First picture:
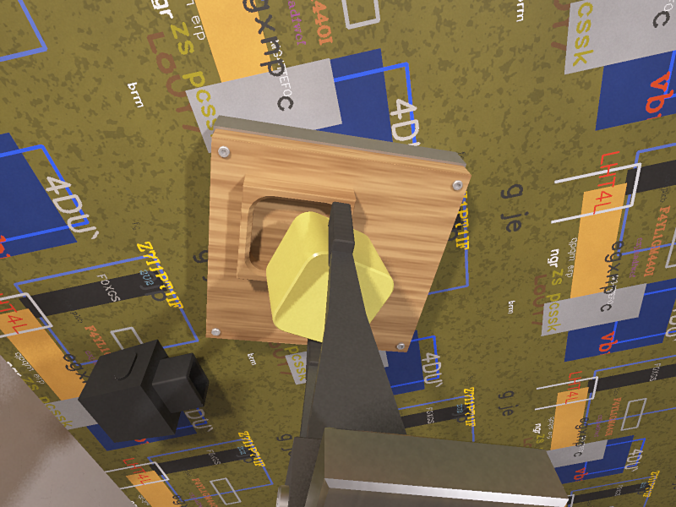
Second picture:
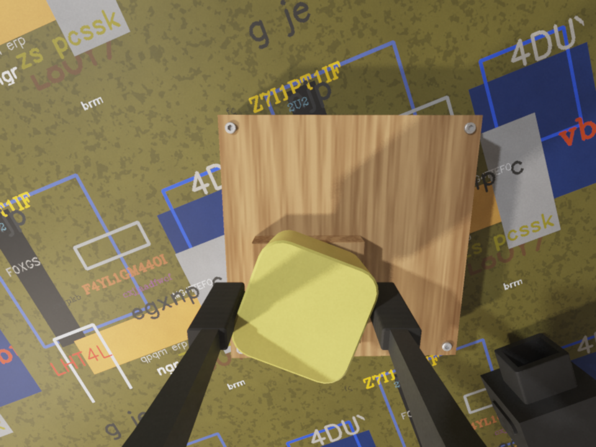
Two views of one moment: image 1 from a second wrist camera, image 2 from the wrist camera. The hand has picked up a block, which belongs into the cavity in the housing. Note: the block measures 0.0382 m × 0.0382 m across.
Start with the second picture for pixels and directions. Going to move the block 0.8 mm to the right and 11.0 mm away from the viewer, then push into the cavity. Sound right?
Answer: No. Tilt the block's rear end 8° away from the viewer, pivoting on its leading end. Roll it 21° anticlockwise, as seen from its rear end. Then make that move, and slide it straight in.
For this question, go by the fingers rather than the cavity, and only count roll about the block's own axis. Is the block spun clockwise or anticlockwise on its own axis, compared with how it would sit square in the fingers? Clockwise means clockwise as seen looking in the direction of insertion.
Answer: Clockwise
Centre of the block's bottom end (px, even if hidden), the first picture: (318, 258)
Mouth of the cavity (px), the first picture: (293, 241)
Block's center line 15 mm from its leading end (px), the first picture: (325, 277)
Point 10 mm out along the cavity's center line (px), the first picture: (293, 253)
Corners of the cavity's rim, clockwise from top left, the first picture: (254, 197), (343, 209), (328, 279), (247, 271)
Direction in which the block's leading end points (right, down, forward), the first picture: [-0.22, -0.52, 0.83]
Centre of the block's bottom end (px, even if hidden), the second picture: (305, 285)
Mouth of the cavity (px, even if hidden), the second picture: (308, 295)
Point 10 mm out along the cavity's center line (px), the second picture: (309, 305)
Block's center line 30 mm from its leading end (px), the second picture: (304, 311)
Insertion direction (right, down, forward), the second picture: [-0.02, -0.22, 0.97]
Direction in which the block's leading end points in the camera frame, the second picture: [0.02, -0.09, 1.00]
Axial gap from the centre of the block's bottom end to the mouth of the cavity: 14.3 mm
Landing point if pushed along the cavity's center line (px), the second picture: (304, 272)
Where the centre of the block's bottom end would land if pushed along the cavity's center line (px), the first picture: (317, 241)
